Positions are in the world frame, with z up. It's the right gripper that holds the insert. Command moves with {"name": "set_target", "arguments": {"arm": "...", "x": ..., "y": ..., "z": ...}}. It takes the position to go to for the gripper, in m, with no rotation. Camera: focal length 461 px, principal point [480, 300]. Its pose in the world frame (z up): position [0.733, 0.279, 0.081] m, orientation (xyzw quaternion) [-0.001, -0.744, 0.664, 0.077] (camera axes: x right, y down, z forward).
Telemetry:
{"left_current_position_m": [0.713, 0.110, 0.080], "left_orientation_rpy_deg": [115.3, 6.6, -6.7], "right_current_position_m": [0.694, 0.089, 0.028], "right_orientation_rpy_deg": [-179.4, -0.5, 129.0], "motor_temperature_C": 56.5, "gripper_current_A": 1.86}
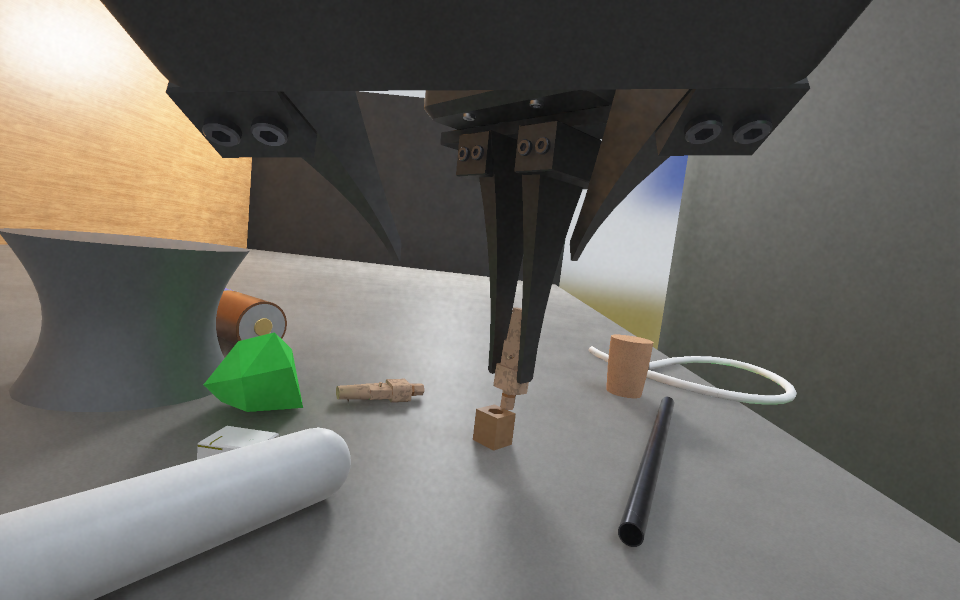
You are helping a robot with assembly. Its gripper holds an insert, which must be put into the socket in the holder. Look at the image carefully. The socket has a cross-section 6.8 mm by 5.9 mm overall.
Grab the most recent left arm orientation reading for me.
[115.3, 6.6, -6.7]
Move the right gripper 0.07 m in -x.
{"name": "set_target", "arguments": {"arm": "right", "x": 0.624, "y": 0.089, "z": 0.028}}
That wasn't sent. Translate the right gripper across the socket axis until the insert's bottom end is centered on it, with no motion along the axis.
{"name": "set_target", "arguments": {"arm": "right", "x": 0.699, "y": 0.094, "z": 0.028}}
